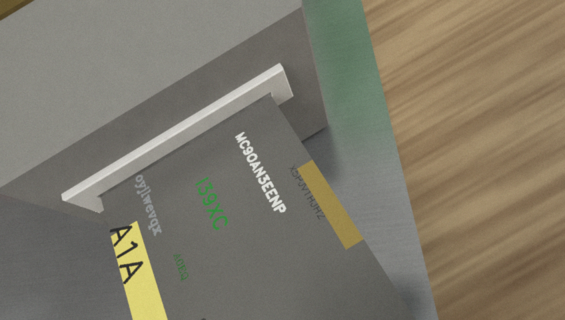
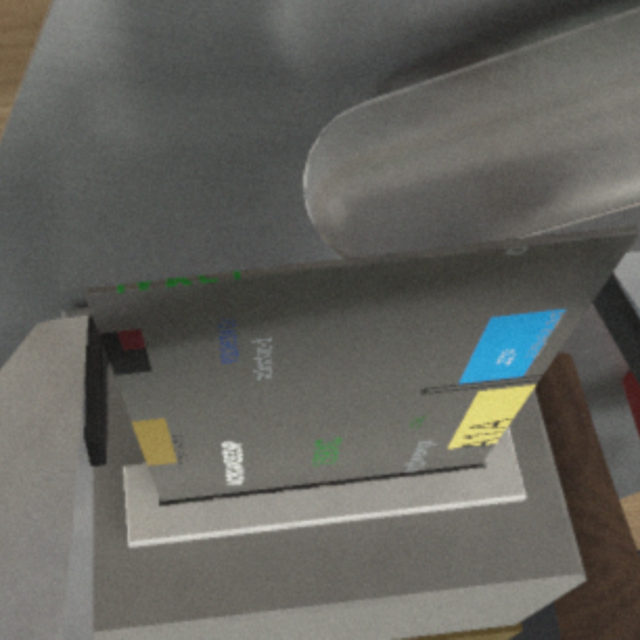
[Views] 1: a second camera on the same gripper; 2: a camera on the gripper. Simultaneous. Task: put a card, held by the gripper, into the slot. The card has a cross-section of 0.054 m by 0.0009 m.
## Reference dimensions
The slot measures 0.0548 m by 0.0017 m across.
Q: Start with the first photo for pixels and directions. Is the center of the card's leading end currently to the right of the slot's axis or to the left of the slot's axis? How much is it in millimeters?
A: Right, 0.1 mm
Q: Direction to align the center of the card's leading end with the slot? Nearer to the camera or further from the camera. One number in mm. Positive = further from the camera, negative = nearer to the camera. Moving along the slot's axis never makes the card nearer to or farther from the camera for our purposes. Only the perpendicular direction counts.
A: -0.1
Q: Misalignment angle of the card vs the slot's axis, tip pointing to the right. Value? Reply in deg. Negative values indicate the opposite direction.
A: 0
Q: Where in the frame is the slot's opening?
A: (185, 145)
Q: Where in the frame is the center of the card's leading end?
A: (186, 146)
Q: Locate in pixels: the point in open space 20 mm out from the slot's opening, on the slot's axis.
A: (212, 206)
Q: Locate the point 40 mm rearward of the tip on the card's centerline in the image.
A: (245, 282)
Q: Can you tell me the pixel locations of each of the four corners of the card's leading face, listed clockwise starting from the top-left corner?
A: (104, 194), (266, 97), (267, 99), (107, 195)
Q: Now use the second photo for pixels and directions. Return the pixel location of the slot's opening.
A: (321, 480)
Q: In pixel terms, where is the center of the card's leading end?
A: (321, 479)
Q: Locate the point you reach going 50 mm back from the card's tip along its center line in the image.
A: (339, 381)
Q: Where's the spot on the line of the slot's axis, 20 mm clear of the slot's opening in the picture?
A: (327, 448)
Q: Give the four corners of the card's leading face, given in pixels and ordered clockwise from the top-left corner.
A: (168, 495), (472, 459), (473, 464), (169, 500)
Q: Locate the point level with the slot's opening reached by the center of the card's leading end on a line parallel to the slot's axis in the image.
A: (321, 480)
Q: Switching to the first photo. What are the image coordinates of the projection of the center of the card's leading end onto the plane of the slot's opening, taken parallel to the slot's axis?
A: (186, 145)
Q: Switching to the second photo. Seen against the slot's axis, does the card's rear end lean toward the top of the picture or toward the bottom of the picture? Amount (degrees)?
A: 0°
